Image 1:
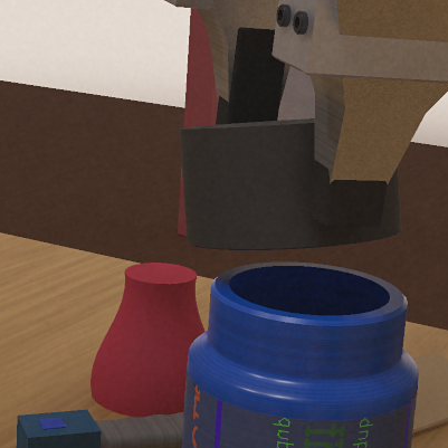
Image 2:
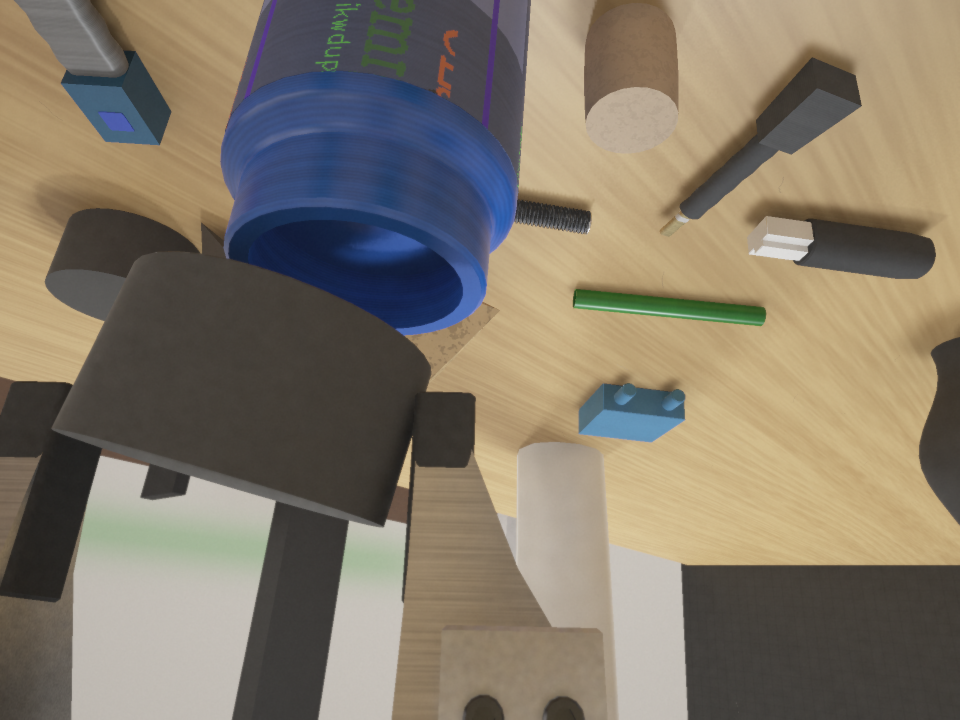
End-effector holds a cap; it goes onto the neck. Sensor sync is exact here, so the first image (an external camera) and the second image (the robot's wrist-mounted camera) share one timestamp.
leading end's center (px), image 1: [293, 235]
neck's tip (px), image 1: [309, 289]
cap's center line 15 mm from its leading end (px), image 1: [289, 169]
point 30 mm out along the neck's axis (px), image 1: [320, 154]
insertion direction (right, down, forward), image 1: [-0.07, 0.97, 0.24]
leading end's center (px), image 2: [289, 329]
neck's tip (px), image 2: [358, 282]
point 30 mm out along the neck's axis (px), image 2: [327, 458]
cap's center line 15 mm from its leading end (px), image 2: [255, 416]
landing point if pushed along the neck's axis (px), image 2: [300, 279]
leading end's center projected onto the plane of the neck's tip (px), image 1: [290, 275]

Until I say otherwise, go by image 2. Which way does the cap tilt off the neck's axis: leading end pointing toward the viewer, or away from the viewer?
toward

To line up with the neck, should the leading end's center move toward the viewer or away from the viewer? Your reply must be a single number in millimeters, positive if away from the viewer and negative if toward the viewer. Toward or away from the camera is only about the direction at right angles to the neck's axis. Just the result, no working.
-3.1

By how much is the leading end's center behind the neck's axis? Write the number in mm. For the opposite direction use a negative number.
3.1

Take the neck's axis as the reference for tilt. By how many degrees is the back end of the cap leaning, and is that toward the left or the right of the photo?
9°, toward the left.

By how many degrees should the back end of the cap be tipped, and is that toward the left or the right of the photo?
9°, toward the right.

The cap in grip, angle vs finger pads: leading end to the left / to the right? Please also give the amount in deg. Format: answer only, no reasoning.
14° right

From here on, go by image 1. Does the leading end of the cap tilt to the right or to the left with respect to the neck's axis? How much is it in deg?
8° right
